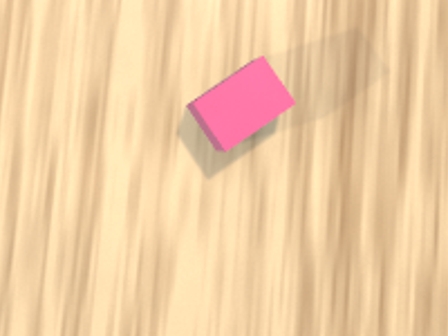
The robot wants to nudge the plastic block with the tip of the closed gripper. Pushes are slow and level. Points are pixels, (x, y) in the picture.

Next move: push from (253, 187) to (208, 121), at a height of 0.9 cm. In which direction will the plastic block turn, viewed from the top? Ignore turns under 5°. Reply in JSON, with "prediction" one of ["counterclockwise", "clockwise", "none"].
{"prediction": "clockwise"}
